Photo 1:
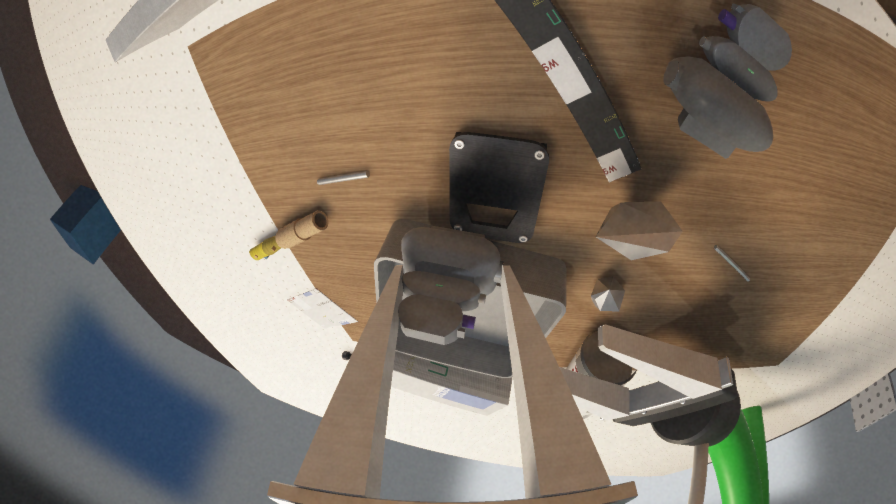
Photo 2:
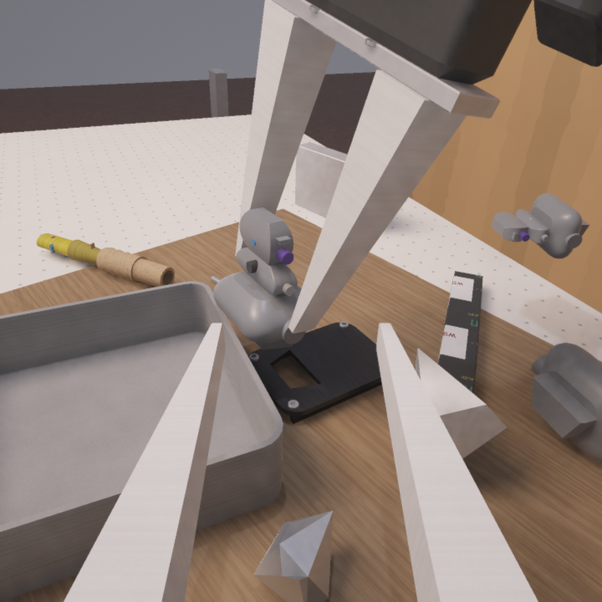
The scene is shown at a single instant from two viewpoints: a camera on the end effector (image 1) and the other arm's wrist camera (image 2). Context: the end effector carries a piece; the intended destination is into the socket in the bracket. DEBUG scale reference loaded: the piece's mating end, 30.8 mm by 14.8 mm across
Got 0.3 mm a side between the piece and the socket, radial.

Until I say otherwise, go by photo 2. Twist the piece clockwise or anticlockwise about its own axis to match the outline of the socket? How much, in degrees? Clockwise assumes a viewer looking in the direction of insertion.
0°
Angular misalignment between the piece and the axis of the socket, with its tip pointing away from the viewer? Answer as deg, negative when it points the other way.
-3
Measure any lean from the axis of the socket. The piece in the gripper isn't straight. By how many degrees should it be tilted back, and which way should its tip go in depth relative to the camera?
3°, tip away from the camera
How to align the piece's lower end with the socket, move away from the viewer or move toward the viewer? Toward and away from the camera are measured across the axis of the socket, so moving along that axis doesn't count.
Toward
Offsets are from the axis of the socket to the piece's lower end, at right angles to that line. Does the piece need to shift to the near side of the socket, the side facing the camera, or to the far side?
near
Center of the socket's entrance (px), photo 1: (490, 216)
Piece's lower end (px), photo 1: (458, 239)
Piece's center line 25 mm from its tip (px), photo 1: (447, 271)
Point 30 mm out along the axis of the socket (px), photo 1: (482, 254)
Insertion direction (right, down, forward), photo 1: [0.21, -0.72, 0.66]
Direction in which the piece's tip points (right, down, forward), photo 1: [0.24, -0.69, 0.68]
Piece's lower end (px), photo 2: (265, 335)
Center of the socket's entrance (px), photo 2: (292, 370)
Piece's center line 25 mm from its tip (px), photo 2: (265, 293)
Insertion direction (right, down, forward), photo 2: [-0.03, 0.84, 0.55]
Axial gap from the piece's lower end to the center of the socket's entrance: 14.9 mm
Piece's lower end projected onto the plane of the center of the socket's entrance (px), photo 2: (265, 358)
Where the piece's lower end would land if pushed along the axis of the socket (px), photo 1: (463, 222)
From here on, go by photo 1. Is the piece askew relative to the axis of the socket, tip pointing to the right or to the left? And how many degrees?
2° right
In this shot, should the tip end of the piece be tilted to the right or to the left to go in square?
It should be tilted to the left.
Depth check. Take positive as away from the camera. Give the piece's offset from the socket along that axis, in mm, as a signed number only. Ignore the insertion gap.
+9.4
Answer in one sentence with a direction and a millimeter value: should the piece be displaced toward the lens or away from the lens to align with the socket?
It should be displaced 9.4 mm toward the lens.
